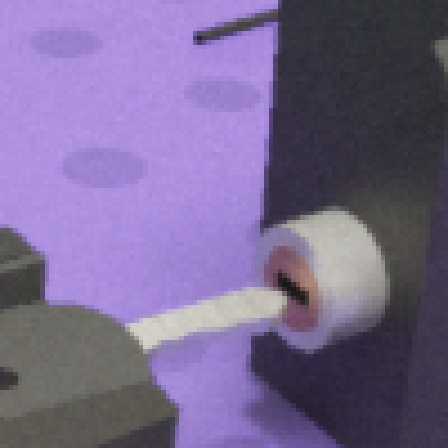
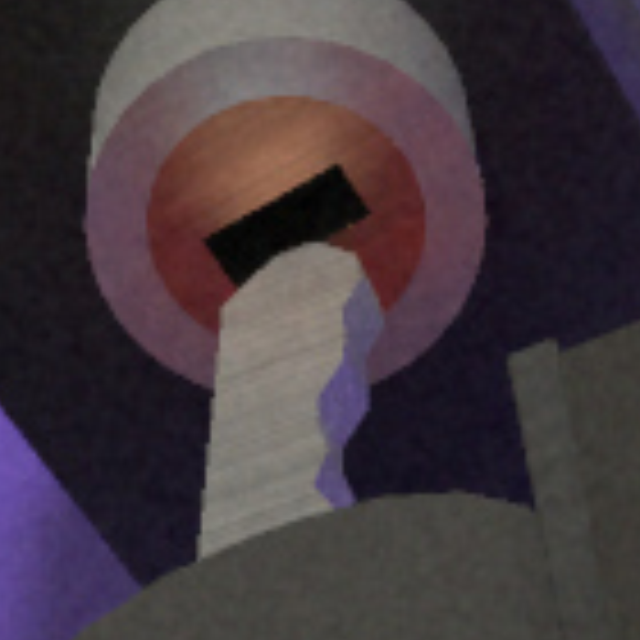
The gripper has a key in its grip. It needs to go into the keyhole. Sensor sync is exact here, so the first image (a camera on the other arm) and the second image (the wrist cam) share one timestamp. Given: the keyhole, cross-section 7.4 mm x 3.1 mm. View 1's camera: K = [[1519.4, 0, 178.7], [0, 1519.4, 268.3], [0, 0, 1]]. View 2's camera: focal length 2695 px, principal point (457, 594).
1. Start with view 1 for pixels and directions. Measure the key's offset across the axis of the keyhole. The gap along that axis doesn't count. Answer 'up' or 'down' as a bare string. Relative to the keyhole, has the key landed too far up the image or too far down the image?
down
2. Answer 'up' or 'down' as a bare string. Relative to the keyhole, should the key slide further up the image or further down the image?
up
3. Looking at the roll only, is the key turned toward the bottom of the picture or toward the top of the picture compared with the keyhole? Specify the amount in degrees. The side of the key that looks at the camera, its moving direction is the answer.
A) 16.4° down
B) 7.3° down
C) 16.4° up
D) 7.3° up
B
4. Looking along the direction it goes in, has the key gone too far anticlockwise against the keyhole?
No
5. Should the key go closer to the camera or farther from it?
Closer
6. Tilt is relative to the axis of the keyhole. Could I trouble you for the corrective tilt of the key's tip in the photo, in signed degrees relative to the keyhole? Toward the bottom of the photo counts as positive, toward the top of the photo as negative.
-2.1°
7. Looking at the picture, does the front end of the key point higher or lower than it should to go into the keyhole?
lower
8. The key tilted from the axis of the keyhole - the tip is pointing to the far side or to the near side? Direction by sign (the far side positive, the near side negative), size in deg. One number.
-2.6
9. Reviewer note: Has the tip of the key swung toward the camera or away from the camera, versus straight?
The tip has swung 2.6° toward the camera.
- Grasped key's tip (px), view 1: (281, 302)
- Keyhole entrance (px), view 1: (292, 289)
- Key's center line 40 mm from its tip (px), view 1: (30, 380)
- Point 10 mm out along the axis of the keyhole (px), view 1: (236, 309)
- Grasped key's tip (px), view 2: (306, 272)
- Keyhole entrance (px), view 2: (286, 226)
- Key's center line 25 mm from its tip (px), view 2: (291, 577)
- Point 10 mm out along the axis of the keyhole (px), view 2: (291, 325)
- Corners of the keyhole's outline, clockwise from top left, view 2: (201, 239), (337, 161), (372, 214), (236, 290)
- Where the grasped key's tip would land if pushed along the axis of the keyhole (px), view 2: (305, 254)
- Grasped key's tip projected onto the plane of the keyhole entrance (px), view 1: (291, 298)
